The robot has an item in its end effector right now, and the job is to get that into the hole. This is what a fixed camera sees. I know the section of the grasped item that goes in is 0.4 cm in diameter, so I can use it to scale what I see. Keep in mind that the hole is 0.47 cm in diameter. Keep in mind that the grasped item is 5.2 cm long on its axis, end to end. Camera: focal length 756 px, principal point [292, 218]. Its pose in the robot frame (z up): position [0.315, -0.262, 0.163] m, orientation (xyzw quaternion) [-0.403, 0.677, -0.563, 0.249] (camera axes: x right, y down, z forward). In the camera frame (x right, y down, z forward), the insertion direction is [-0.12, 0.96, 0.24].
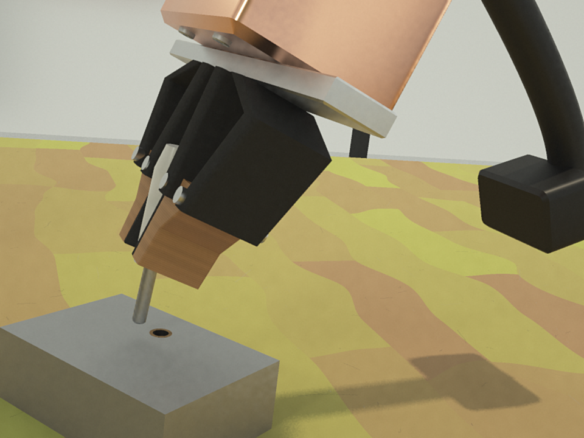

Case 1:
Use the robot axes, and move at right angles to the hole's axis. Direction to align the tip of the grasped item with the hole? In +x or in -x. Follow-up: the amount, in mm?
1.2 mm -x

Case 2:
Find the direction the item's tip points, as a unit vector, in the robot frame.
[0.03, 0.14, -0.99]
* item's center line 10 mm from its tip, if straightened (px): [140, 289]

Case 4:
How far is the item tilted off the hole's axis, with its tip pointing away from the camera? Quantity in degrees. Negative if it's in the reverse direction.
-2
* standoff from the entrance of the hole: 3.7 mm
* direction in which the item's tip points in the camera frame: [-0.25, 0.95, 0.18]
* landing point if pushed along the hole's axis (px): [137, 334]

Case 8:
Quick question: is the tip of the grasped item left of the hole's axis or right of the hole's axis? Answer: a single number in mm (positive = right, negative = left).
-6.6
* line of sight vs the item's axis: 69°

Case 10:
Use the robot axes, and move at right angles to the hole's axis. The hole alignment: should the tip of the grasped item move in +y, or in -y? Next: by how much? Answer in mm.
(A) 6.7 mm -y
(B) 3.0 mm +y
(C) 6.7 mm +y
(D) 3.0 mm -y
A
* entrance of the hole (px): [160, 333]

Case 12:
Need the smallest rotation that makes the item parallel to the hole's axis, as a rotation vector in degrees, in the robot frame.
[-8, 2, 0]
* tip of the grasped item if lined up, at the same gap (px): [161, 321]
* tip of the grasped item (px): [138, 322]
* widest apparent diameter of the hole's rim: 16 px
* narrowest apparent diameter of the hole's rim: 6 px

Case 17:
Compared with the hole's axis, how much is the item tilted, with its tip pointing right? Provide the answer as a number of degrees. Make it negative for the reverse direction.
-8

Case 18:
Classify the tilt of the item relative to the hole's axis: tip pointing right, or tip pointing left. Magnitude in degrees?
8° left

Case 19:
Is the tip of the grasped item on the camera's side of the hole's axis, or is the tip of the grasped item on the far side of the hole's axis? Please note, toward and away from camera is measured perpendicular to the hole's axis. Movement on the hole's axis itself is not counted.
camera's side

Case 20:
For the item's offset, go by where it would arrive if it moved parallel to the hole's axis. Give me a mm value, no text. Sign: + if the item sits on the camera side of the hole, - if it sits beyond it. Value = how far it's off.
1.7

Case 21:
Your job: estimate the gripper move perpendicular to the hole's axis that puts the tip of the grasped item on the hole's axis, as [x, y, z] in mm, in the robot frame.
[-1.2, -6.7, 0.0]
